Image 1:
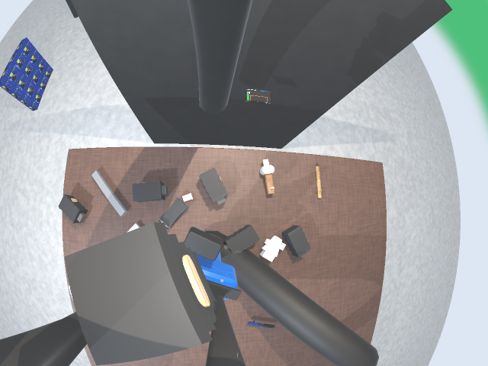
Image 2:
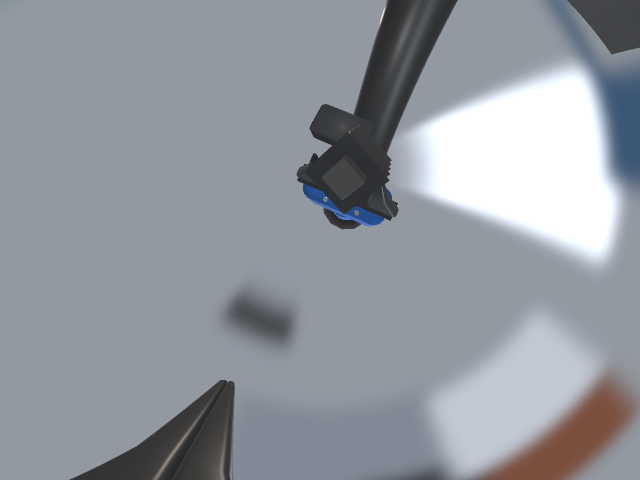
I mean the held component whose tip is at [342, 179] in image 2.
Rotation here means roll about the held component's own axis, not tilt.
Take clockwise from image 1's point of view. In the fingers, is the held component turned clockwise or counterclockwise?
counterclockwise
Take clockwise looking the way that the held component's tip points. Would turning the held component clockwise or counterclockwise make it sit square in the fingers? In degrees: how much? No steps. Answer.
clockwise, 28°
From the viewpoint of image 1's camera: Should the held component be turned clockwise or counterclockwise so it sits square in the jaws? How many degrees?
clockwise, 28°
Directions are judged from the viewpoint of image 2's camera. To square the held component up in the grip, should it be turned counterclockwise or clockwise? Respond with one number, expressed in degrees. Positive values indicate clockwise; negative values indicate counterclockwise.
-28
